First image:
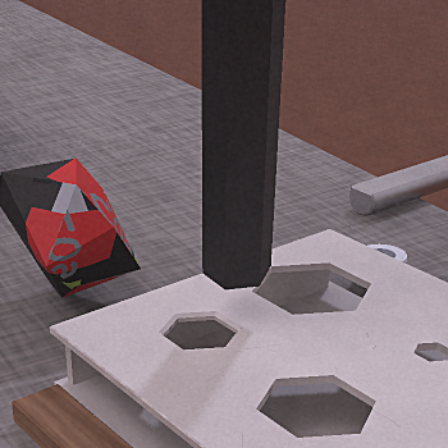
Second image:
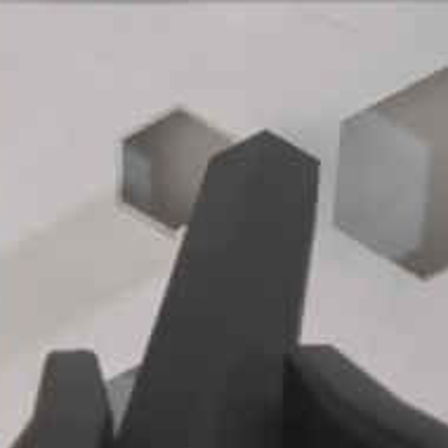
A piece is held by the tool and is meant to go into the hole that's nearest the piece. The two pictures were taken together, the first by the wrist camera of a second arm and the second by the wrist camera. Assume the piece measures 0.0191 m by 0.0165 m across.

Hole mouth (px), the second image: (176, 173)
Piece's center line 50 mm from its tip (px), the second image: (229, 334)
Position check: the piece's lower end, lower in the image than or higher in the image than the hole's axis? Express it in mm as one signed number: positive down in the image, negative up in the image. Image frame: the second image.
-1.5
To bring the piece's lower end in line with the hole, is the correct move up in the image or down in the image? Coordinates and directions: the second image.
Down
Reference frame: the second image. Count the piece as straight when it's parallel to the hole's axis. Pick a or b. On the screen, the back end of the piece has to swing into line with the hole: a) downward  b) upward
b
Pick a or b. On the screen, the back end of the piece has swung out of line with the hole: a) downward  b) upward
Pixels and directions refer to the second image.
a
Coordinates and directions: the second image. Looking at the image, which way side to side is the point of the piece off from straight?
Right
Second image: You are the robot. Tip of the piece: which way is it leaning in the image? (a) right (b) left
a
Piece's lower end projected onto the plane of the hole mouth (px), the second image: (260, 166)
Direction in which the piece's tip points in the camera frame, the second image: [0.27, -0.48, 0.83]
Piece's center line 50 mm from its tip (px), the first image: (241, 105)
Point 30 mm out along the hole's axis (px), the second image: (174, 220)
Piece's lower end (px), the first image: (236, 271)
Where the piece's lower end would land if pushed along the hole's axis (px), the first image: (235, 313)
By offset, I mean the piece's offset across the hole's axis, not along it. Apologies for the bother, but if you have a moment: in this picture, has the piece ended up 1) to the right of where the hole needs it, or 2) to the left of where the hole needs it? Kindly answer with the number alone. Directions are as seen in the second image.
1
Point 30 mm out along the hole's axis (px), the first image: (201, 229)
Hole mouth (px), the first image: (200, 329)
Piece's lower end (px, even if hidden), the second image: (263, 186)
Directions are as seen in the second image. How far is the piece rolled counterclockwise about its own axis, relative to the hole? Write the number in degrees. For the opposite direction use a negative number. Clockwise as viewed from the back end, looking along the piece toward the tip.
+1.0
